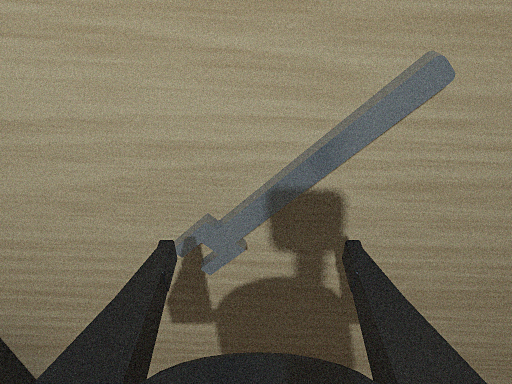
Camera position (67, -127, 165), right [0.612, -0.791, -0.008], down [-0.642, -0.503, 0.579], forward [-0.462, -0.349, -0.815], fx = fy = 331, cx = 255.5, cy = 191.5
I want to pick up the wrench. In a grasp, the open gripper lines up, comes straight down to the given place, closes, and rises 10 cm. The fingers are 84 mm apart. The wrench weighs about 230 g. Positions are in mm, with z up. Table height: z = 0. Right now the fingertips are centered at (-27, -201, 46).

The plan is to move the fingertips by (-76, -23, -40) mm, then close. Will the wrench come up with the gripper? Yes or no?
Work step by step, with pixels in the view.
Open fingertips: (163, 282) and (277, 282)
Their height above the table: 6 mm
Way in: clear.
Between the pads: nothing. They close 6 mm to the side of it.
Answer: No

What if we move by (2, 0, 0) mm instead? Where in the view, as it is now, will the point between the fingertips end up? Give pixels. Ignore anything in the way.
(262, 247)

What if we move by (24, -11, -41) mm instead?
(299, 184)

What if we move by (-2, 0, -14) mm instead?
(256, 233)
